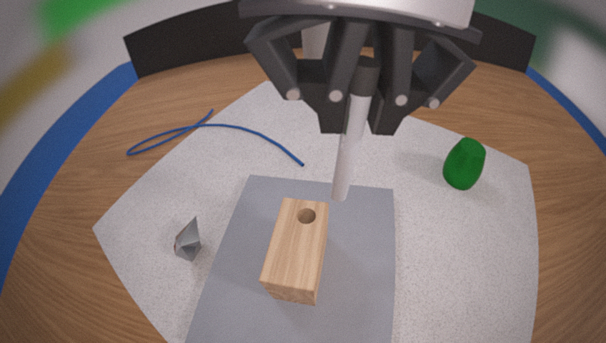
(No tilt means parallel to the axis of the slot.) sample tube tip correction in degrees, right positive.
4

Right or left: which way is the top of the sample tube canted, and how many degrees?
Right, 4 degrees

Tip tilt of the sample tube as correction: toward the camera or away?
As correction, the tip should be tilted 3° toward the camera.

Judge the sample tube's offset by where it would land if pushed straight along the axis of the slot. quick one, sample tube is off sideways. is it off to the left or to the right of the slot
to the right

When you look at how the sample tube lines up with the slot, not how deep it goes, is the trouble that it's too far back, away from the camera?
Yes
